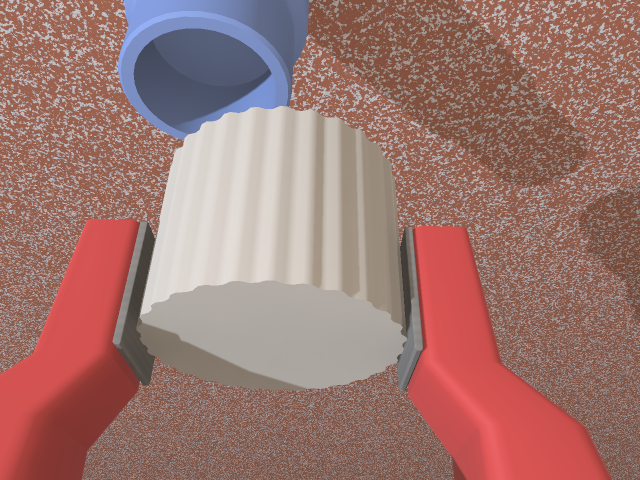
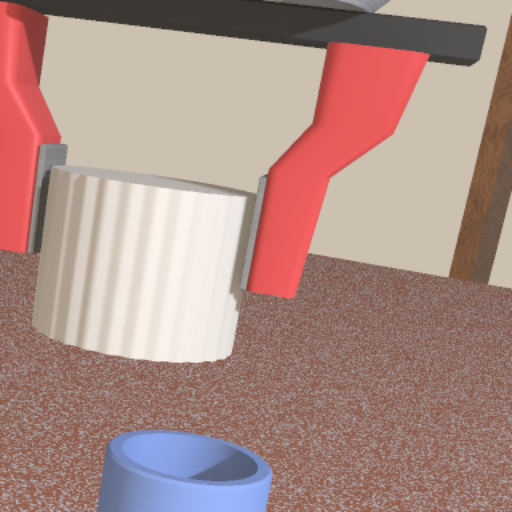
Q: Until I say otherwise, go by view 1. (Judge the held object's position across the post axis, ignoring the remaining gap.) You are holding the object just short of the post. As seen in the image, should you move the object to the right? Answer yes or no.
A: No

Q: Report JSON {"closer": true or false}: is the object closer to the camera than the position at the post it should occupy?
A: {"closer": false}

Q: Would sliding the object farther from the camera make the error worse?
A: Yes
